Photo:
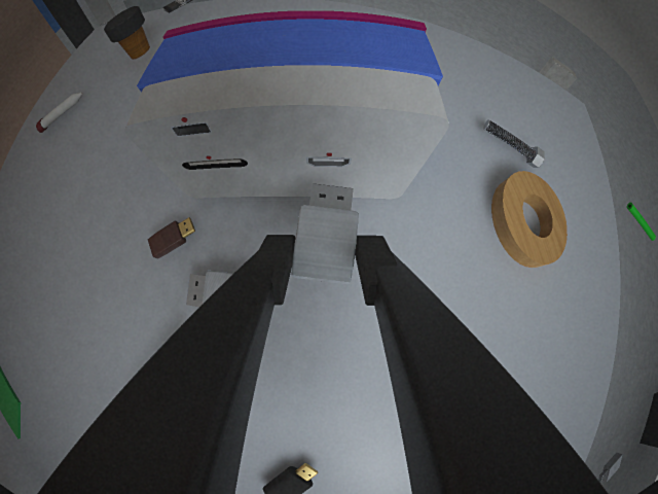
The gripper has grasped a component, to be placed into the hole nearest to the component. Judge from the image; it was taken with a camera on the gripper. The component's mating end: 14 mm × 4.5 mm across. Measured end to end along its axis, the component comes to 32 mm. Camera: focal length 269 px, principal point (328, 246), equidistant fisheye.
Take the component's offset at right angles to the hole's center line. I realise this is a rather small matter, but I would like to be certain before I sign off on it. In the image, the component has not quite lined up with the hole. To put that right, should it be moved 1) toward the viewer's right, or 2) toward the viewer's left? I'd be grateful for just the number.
2
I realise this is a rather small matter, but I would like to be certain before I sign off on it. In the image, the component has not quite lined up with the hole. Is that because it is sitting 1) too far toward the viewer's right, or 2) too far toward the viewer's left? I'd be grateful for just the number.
1
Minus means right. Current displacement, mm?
-2 mm
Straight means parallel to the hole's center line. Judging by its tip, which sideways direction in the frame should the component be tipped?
Left
